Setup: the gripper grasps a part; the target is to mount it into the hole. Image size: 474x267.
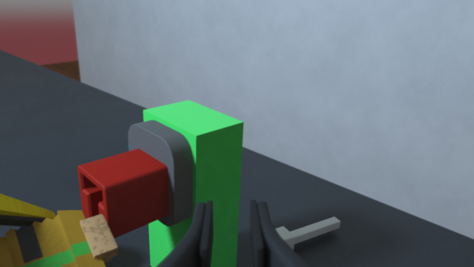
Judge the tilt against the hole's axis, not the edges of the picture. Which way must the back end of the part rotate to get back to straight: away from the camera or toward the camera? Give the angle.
Toward the camera, 7°
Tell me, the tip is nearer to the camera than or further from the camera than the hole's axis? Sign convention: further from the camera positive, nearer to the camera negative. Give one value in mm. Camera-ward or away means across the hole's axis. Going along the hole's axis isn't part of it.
-10.8
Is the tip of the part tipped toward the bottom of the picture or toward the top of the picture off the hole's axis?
down
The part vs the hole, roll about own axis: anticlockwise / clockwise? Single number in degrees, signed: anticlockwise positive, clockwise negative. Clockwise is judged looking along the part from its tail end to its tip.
-21
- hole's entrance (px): (92, 202)
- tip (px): (109, 242)
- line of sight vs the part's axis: 78°
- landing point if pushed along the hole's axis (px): (114, 240)
